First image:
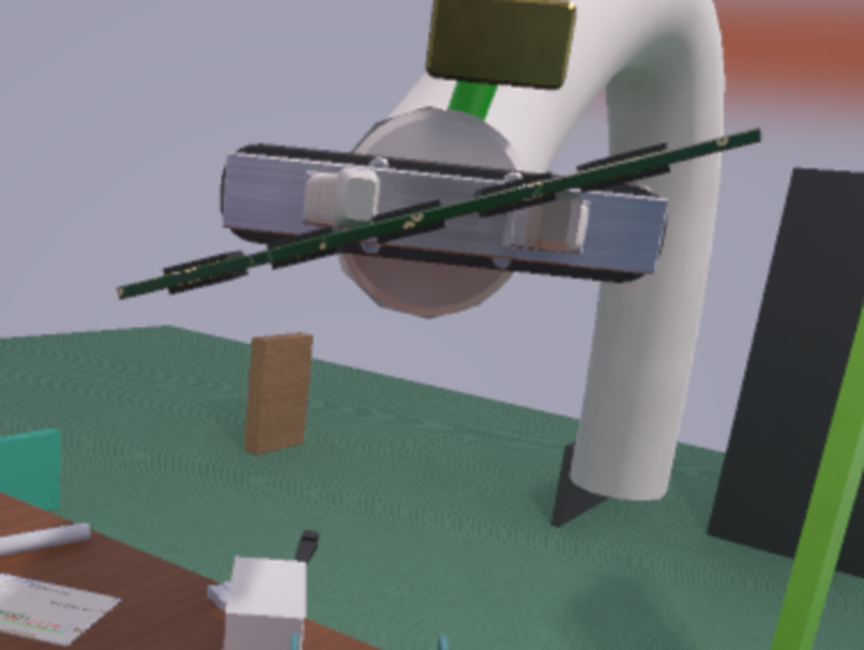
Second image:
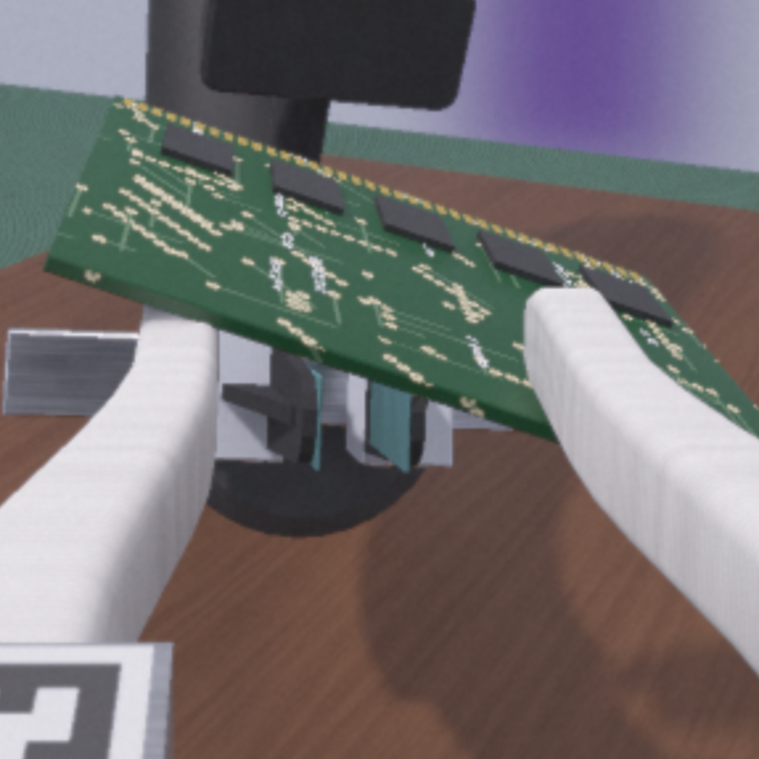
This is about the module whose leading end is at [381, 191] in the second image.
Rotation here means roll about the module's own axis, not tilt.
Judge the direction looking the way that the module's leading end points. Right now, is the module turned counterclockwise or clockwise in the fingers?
clockwise
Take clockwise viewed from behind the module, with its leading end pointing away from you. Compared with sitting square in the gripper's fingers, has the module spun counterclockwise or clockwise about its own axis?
clockwise
